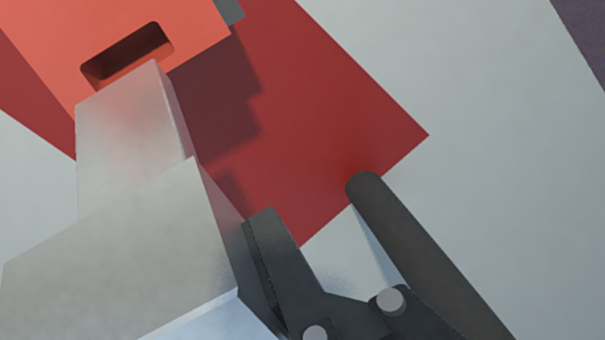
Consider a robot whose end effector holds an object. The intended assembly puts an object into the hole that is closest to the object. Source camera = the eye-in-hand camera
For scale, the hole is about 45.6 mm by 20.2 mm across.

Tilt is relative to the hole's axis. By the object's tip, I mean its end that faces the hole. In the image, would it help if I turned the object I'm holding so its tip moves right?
Yes
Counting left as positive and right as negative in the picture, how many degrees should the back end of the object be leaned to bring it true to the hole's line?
6°
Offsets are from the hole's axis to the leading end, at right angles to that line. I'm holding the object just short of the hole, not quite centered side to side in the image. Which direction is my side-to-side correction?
Rightward.
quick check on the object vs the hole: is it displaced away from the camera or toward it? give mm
away from the camera, 5.5 mm
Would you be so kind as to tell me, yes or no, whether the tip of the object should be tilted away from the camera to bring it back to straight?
Yes
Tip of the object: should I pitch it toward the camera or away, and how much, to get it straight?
Away, 10°
